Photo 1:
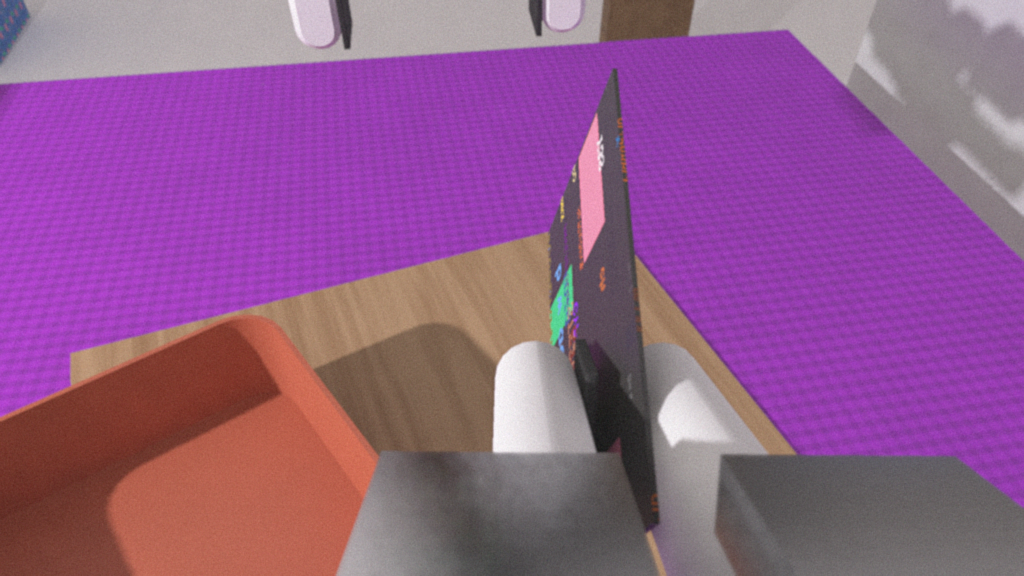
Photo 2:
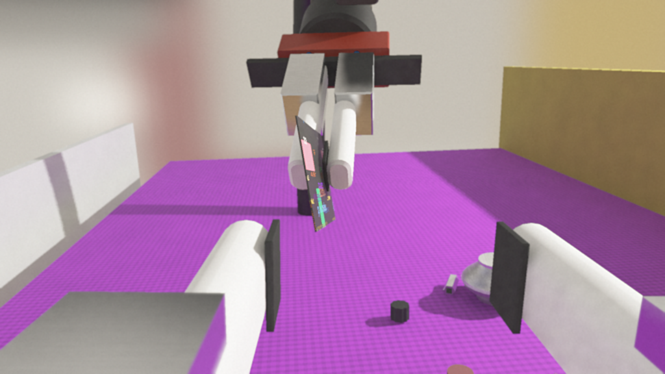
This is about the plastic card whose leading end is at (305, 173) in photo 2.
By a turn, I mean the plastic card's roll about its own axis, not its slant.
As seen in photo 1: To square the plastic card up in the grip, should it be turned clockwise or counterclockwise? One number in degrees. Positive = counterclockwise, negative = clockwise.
+10
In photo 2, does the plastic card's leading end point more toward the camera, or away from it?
toward
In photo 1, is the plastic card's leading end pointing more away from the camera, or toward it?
away
